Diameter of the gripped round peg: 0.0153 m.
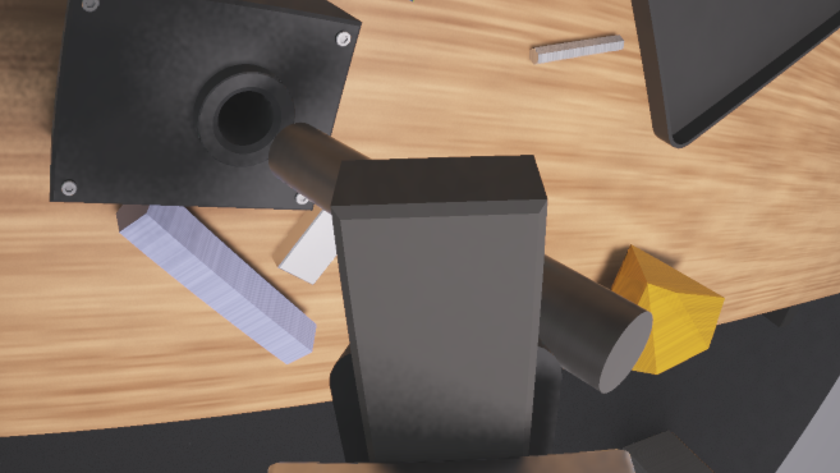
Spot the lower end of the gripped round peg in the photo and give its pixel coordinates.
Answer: [294, 152]

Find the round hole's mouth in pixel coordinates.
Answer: [247, 121]

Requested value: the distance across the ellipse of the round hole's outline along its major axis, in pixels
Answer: 59

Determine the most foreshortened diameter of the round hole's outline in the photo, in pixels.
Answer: 52

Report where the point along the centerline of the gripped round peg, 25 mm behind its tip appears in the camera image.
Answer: [356, 190]

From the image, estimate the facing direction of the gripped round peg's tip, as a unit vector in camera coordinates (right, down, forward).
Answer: [-0.72, -0.40, 0.56]

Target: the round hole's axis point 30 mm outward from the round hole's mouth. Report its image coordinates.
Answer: [278, 166]

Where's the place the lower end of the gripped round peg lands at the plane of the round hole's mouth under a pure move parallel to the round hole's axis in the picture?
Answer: [267, 115]

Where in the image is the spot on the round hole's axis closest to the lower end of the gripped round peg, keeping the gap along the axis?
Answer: [272, 158]
